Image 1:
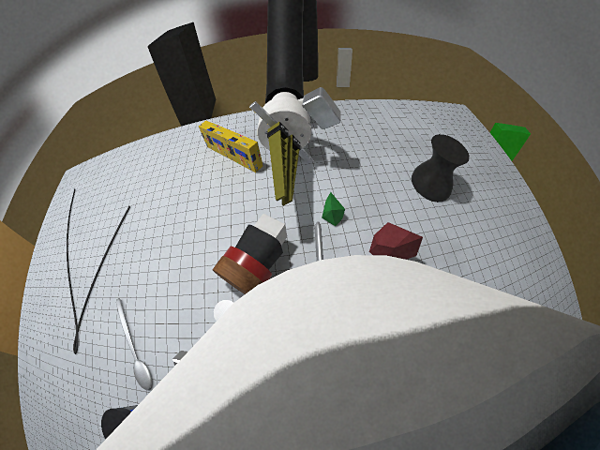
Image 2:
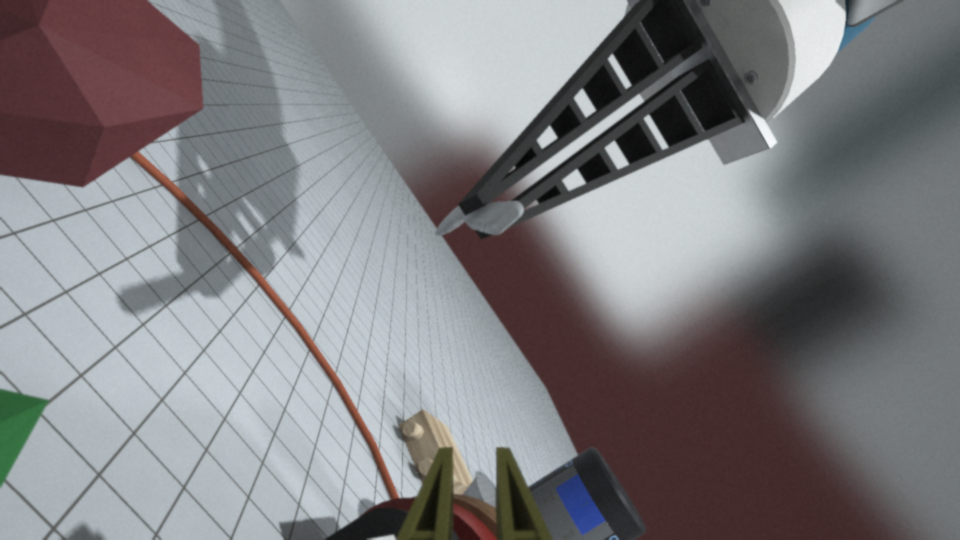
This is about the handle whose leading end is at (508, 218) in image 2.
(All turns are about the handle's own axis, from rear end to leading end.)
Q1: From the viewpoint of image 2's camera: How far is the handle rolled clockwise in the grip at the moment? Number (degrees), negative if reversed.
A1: -7
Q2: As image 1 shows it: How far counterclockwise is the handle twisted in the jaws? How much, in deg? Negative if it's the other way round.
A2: -7
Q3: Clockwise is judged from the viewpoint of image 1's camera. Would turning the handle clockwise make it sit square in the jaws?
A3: no
